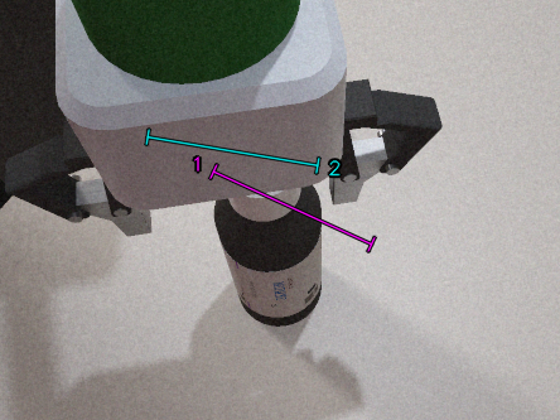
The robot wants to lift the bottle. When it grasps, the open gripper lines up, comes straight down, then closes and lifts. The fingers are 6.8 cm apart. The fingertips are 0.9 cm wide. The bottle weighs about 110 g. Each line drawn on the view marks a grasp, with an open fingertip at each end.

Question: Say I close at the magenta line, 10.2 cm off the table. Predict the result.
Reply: It's held firmly, and lifts cleanly.
